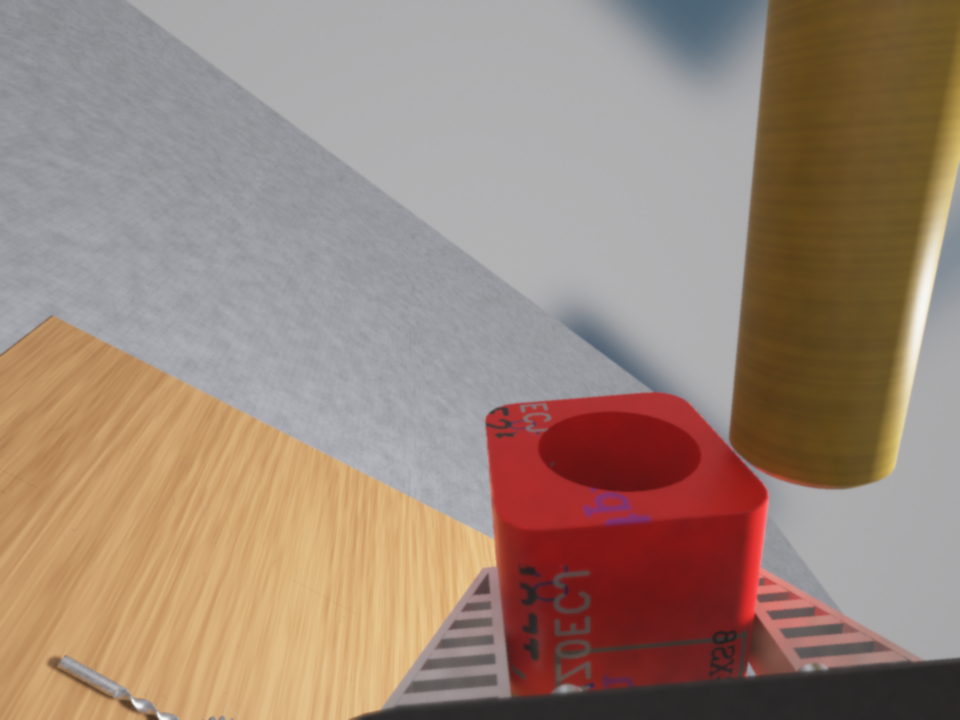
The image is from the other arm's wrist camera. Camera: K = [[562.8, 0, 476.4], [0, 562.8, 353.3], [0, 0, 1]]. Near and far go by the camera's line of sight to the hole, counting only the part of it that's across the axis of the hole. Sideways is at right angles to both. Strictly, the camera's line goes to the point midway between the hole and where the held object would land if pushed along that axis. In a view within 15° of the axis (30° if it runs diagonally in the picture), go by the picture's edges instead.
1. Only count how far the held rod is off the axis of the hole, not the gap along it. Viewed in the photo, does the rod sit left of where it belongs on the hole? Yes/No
No
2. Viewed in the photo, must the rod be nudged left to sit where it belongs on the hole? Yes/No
Yes
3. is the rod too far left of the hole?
no
